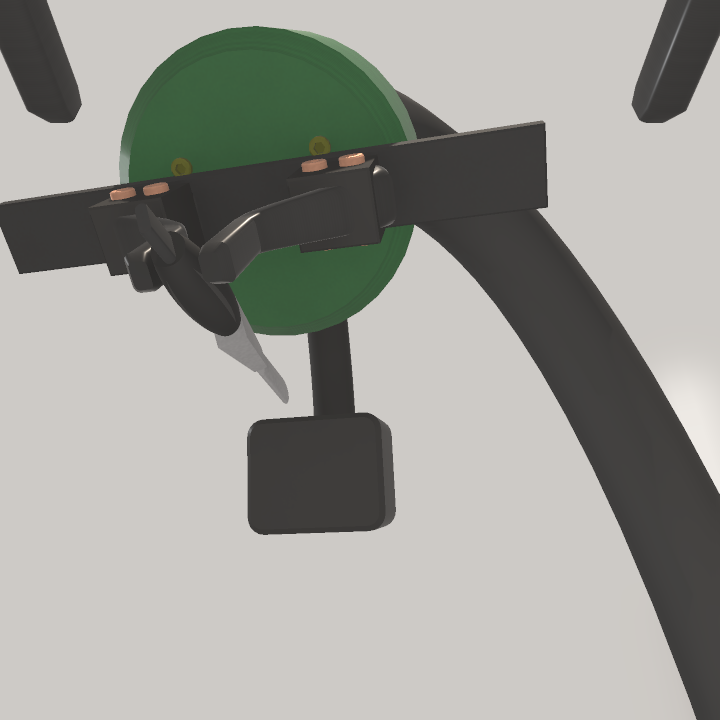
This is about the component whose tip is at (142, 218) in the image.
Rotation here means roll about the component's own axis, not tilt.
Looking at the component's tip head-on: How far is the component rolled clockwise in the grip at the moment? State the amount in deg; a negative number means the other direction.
-19

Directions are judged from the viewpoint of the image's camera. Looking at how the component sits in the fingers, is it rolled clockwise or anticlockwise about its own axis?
Anticlockwise
